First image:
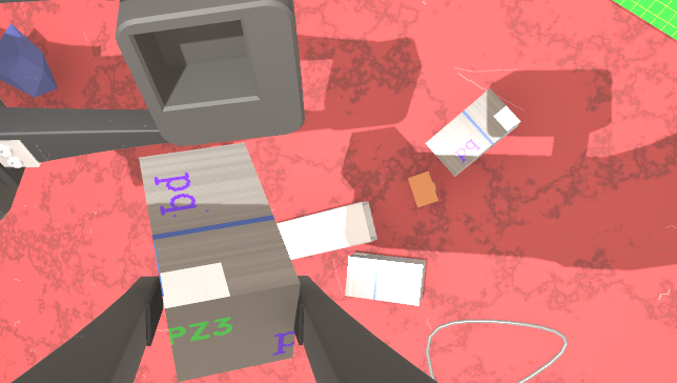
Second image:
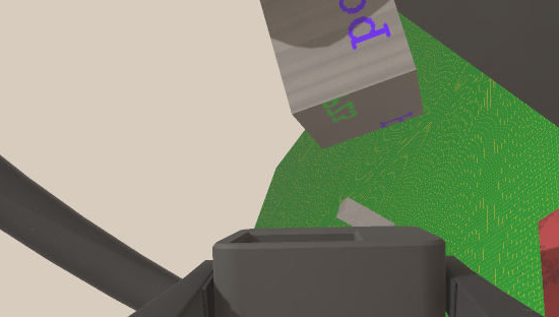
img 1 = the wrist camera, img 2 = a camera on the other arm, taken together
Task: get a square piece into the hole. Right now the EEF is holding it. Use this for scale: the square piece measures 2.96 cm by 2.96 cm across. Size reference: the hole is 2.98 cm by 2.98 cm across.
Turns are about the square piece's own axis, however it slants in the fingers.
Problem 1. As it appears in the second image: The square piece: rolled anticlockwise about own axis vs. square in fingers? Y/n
No
